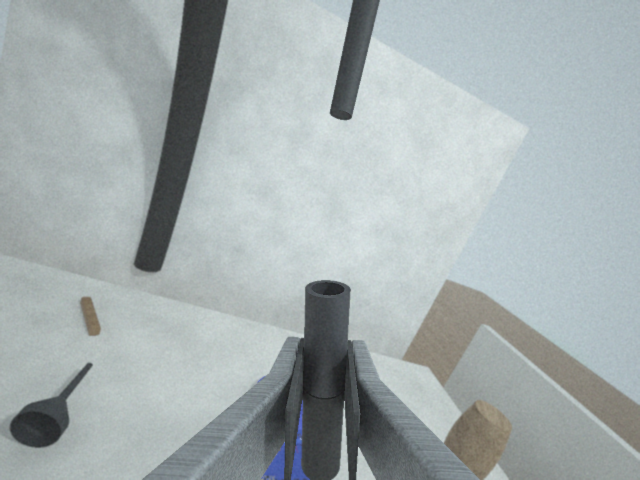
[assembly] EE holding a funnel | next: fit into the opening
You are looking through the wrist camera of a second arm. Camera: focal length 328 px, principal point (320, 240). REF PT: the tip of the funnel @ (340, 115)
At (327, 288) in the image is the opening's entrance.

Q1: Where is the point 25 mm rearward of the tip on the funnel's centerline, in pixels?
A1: (361, 22)

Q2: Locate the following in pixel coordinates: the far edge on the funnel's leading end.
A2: (339, 119)

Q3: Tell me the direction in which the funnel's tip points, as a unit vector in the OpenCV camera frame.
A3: [-0.22, 0.98, -0.03]

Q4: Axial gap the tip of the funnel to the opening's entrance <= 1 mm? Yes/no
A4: No

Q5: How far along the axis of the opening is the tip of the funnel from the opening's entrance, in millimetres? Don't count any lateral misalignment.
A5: 49 mm

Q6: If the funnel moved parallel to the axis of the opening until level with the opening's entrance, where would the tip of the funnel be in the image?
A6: (332, 289)

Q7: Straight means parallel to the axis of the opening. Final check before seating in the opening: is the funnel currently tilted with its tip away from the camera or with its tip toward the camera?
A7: It is tilted with its tip 16° toward the camera.

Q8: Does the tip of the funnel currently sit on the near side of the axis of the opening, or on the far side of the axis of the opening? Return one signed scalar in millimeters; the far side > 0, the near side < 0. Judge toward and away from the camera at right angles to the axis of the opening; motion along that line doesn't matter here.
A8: -1

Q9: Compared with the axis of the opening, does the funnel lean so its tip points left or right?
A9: Left

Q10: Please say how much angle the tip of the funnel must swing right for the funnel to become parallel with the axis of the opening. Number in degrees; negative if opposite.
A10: +10
